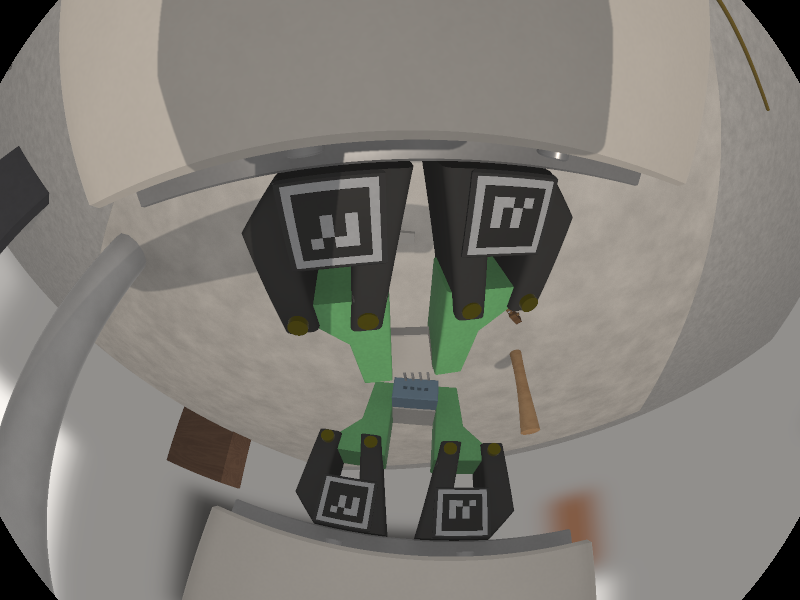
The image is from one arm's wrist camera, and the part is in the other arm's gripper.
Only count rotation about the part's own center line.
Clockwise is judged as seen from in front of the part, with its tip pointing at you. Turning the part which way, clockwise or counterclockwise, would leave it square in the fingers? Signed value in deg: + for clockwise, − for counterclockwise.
14
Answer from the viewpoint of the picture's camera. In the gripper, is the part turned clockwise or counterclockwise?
clockwise
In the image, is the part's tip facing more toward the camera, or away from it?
away
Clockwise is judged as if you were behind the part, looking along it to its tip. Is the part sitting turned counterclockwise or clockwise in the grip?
clockwise
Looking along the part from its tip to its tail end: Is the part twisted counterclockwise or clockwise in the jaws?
counterclockwise
